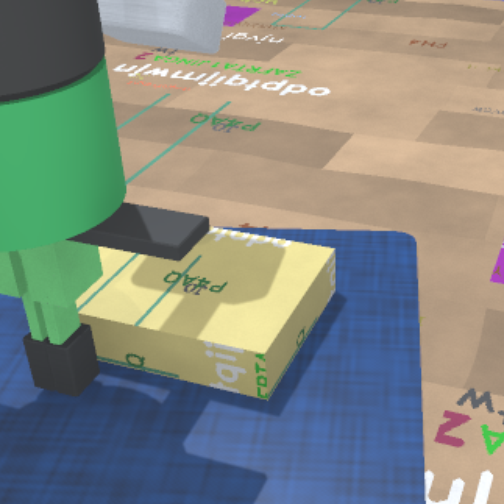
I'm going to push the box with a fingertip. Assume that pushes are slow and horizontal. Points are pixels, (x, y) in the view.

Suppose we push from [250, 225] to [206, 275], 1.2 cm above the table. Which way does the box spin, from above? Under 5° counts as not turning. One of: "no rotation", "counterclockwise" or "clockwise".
no rotation
